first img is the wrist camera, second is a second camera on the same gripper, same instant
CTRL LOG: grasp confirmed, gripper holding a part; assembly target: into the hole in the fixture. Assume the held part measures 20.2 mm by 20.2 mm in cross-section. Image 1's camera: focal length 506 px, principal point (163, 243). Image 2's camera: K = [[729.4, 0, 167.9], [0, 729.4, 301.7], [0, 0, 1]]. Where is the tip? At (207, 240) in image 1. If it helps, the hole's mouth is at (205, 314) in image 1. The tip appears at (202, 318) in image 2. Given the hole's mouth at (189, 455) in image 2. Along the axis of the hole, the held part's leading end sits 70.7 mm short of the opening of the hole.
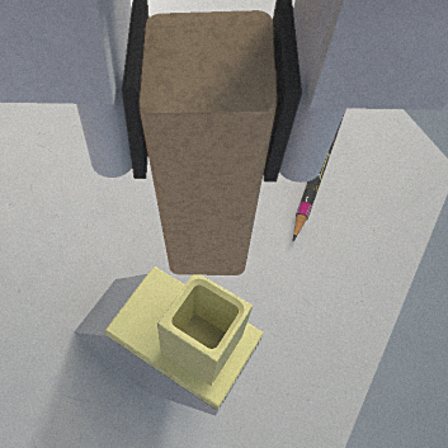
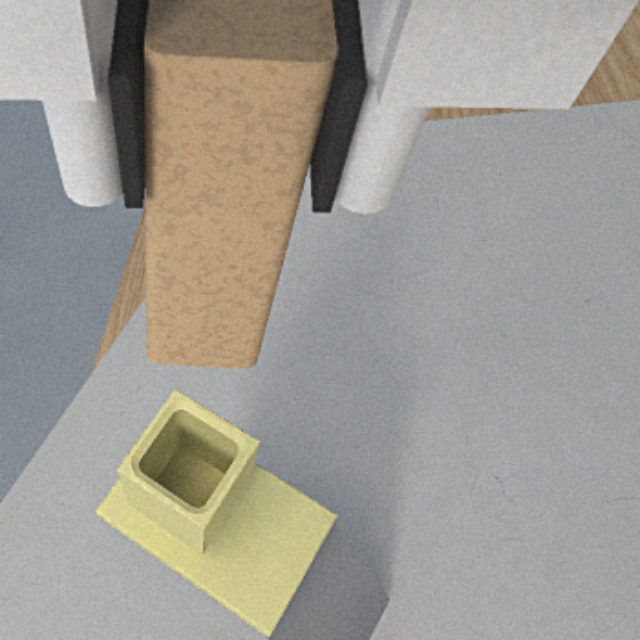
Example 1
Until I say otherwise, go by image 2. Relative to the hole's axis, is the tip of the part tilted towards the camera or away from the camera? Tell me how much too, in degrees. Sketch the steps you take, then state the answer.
If it were straight, the part would be seen about 27° from end-on
It's seen about 32° from end-on
Its rear end leans 32 - 27 = 5° away from the camera, so its tip points towards the camera
So: towards, 5°

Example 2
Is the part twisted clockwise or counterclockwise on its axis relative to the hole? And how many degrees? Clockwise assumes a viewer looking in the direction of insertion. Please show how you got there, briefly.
Across its tip, its midline runs from (148, 315) to (257, 321)
Matched to the hole, that would run from (158, 292) to (249, 346)
So it's rolled about 31° counterclockwise
So: counterclockwise, 31°

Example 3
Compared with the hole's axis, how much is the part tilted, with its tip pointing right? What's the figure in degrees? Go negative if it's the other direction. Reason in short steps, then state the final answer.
Tip at (202, 318)
50 mm back along its center line: (227, 117)
If it were straight, that would be at (208, 139)
The difference has a component of 18.7 px right
At about 7.84 px/mm, that's 18.7 / 7.84 = 2.4 mm
Its rear end leans asin(2.4 / 50) = 3° that way, so its tip points left
So: -3

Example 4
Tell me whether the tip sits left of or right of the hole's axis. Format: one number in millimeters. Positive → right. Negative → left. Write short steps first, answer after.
Tip at (202, 318), hole at (189, 455)
Gap along the axis ≈ 70.7 mm
Pushed straight in, it lands at (199, 437)
Its miss has a component of 9.8 px right
Scale that way ≈ 3.7 px/mm
Offset = 9.8 / 3.7 = 2.6 mm
So: 2.6

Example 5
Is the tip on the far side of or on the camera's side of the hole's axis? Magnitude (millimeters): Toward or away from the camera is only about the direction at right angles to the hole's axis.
far side, 5.0 mm

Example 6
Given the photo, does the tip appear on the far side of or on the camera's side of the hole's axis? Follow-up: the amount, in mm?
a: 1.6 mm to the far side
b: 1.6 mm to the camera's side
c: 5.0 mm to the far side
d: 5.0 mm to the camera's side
c

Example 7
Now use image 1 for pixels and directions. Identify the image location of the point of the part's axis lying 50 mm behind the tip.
(207, 128)

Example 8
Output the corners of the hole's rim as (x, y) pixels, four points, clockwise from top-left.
(197, 280), (241, 307), (214, 350), (168, 321)

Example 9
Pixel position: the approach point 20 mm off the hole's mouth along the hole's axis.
(207, 295)

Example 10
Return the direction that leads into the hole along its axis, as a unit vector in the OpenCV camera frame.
[0.03, 0.47, 0.88]

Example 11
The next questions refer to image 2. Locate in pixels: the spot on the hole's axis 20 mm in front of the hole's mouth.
(188, 431)

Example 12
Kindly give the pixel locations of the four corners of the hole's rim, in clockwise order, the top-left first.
(178, 403), (243, 444), (200, 510), (134, 465)

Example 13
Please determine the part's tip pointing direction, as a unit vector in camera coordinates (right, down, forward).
[-0.02, 0.54, 0.84]

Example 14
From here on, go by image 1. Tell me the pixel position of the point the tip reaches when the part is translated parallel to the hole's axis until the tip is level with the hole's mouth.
(198, 326)
